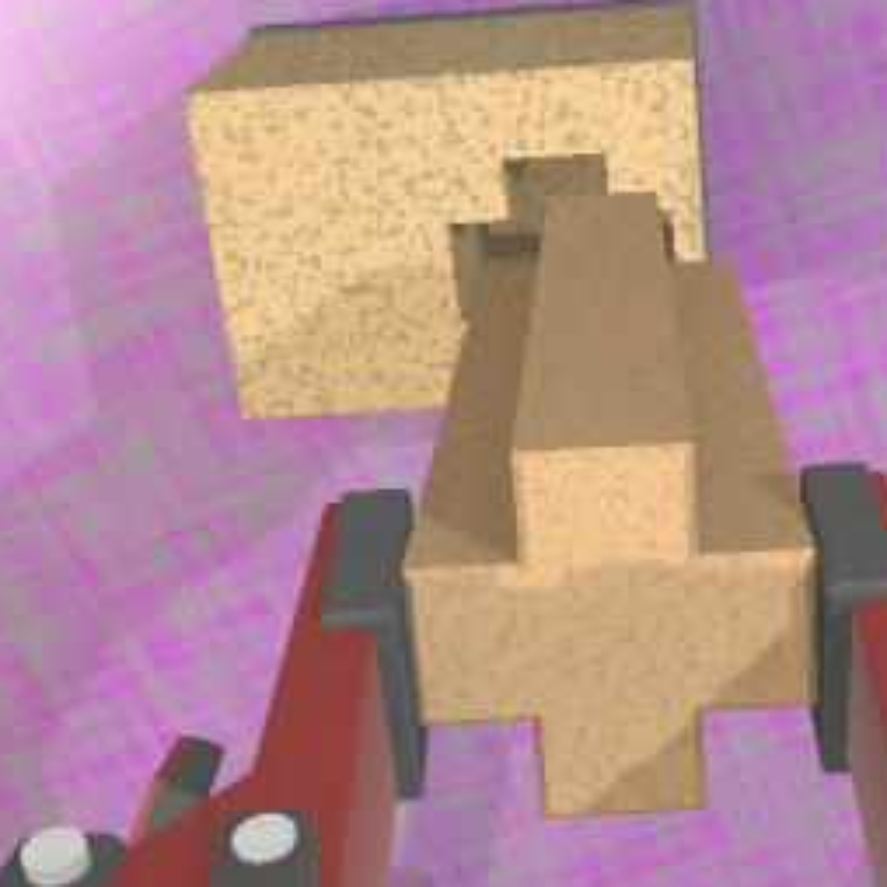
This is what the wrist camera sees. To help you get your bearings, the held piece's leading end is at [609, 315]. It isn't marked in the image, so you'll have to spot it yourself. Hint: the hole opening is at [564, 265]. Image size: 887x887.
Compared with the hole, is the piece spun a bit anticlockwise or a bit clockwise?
clockwise
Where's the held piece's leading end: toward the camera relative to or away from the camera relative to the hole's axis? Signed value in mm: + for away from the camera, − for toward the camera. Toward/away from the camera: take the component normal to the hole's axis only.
-7.9
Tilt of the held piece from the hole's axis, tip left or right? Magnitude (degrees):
2° left
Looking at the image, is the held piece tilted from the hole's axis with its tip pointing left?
Yes
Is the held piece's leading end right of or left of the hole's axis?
Right
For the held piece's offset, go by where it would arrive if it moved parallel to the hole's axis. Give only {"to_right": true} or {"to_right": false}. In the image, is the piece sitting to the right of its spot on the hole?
{"to_right": true}
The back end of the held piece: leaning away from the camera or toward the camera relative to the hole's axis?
Toward
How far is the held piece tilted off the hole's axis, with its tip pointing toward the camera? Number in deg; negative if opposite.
-4
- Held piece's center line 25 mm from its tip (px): [609, 364]
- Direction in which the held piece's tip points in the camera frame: [-0.03, -0.38, 0.93]
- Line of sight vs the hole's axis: 17°
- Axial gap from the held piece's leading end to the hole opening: 46.2 mm
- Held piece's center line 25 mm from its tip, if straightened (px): [603, 374]
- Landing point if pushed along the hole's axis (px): [618, 229]
